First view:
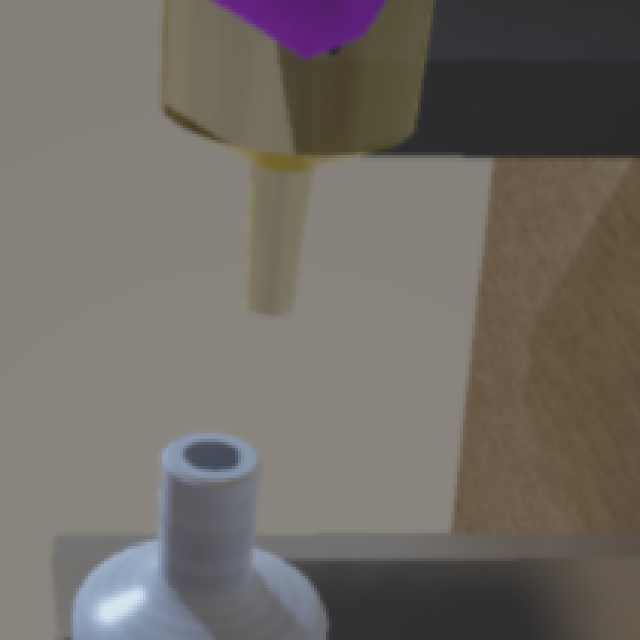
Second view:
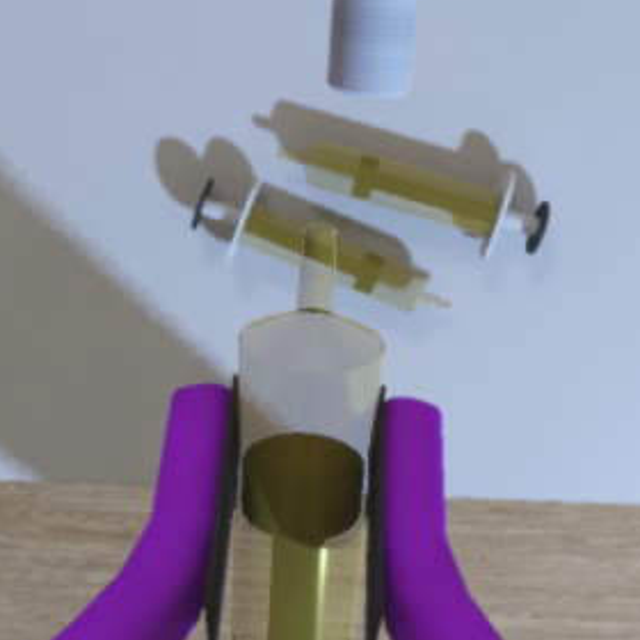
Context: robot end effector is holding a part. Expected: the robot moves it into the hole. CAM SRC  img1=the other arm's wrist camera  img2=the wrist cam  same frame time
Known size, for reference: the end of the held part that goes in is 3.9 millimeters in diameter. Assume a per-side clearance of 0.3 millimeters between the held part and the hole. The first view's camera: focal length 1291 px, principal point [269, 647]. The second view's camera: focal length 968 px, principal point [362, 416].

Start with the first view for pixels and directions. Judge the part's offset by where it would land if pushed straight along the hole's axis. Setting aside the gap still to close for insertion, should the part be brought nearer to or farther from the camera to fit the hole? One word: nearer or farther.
farther
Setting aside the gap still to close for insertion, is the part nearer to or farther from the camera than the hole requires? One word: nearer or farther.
nearer
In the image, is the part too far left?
No
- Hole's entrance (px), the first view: [212, 455]
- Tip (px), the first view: [269, 305]
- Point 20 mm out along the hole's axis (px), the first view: [230, 195]
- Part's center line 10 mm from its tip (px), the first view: [283, 155]
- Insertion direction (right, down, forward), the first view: [-0.09, 0.77, 0.63]
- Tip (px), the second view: [320, 226]
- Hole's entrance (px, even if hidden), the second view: [367, 90]
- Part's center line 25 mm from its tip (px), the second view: [305, 440]
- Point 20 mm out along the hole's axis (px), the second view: [350, 294]
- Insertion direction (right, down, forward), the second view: [0.09, -0.88, -0.47]
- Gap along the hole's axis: 14.1 mm
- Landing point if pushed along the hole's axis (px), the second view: [330, 81]
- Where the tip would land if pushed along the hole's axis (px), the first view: [252, 483]
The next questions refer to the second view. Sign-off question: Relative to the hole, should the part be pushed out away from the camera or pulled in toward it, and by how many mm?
In toward the camera, 3.0 mm
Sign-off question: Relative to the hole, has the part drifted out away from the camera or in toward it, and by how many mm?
Out away from the camera, 3.0 mm
